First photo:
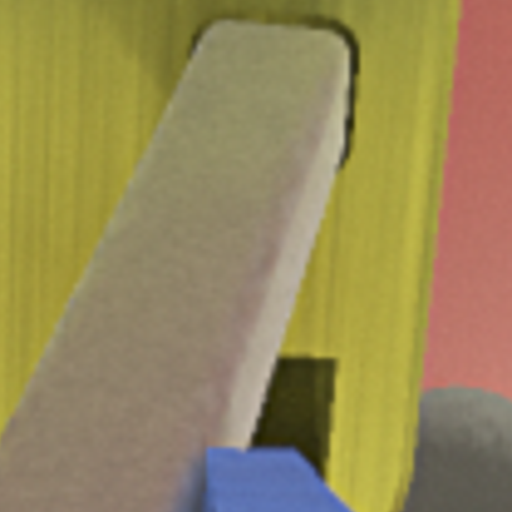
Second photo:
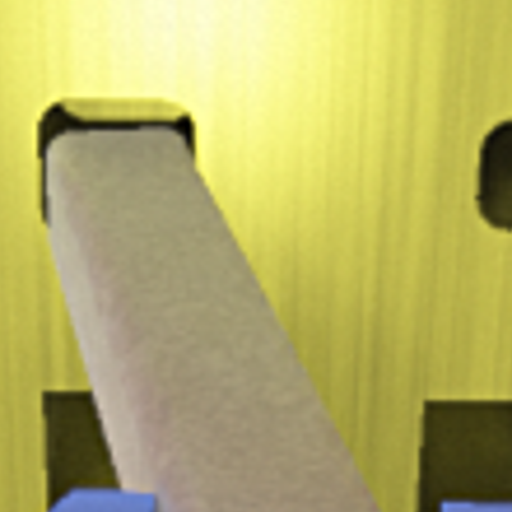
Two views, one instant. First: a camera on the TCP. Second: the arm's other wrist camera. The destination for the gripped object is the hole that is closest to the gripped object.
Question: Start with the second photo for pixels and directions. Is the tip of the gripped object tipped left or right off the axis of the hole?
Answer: left

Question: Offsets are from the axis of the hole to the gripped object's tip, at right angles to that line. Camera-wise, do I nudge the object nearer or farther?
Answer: nearer

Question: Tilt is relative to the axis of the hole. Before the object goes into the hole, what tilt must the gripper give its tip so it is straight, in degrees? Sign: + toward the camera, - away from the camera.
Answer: +8°

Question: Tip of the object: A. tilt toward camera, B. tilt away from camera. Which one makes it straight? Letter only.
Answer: A

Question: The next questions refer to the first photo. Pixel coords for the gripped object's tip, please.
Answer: (273, 94)

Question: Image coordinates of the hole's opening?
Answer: (271, 96)

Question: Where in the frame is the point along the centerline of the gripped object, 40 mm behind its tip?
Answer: (124, 460)

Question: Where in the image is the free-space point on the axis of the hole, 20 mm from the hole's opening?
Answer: (276, 209)

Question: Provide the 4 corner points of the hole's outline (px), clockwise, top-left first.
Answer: (192, 9), (363, 18), (348, 182), (183, 173)

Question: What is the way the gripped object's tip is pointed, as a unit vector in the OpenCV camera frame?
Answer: [0.23, -0.50, 0.84]

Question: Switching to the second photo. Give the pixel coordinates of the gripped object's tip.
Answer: (117, 196)

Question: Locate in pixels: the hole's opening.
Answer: (118, 171)

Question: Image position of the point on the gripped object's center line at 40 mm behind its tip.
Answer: (234, 485)

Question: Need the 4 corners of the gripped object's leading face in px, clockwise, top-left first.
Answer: (44, 131), (186, 125), (187, 258), (50, 266)

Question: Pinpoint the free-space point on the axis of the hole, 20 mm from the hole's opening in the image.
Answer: (107, 331)

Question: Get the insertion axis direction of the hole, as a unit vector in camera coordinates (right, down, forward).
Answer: [-0.05, -0.54, 0.84]

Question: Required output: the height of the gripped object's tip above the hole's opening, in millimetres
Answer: 2.0 mm

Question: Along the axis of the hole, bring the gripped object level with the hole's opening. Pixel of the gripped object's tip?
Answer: (118, 182)

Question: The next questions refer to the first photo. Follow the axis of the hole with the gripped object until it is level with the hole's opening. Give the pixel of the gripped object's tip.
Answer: (272, 84)

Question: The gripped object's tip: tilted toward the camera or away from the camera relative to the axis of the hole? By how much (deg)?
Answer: toward, 6 deg
